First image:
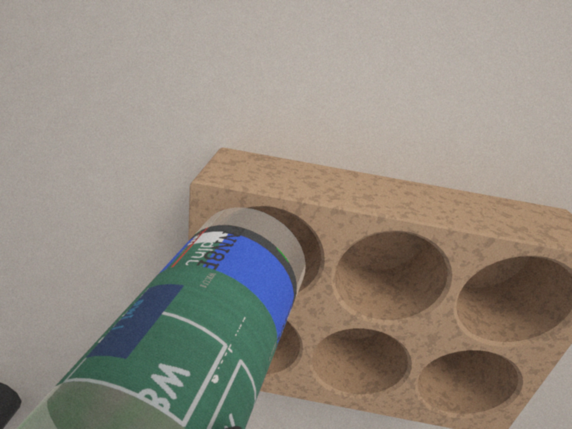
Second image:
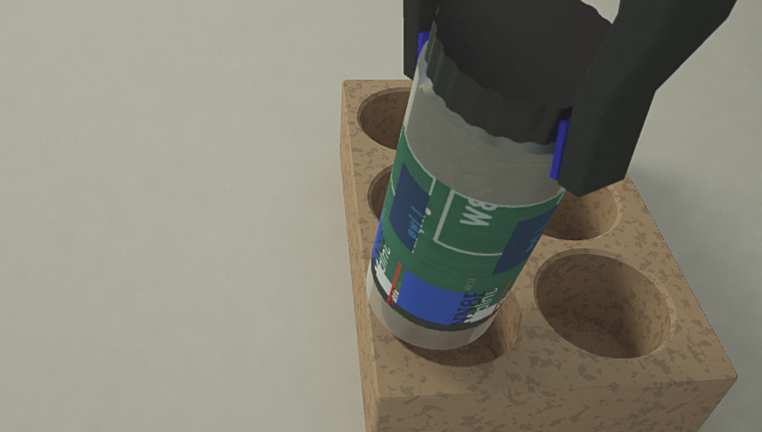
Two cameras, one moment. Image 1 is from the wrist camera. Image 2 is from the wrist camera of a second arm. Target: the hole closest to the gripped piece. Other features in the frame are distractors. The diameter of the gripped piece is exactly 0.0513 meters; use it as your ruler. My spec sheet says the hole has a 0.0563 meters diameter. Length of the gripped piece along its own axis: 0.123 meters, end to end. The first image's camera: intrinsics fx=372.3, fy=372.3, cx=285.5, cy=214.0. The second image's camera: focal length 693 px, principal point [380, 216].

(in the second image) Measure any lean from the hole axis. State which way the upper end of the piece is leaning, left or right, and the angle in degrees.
Right, 6 degrees
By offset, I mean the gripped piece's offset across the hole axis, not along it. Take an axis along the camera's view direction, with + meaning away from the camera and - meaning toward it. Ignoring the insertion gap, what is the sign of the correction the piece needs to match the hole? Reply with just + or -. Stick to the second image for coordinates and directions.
+
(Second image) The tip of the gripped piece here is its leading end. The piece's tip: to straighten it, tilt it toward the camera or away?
Toward, by 8°.
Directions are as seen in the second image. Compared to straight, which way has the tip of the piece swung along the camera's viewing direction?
Away from the camera
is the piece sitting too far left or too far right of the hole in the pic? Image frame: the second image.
too far left
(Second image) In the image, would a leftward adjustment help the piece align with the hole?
No
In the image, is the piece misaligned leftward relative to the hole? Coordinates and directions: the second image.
Yes
